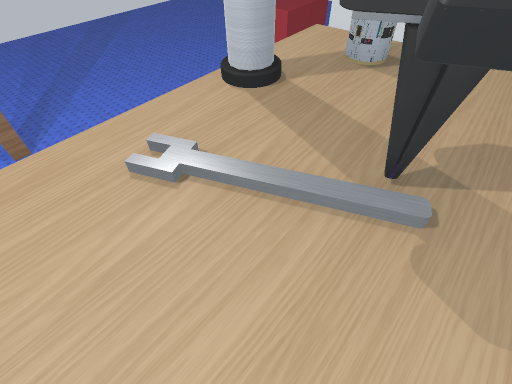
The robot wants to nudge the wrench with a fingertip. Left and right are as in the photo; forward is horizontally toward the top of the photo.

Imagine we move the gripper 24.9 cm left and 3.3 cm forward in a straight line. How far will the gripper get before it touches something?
About 9.9 cm
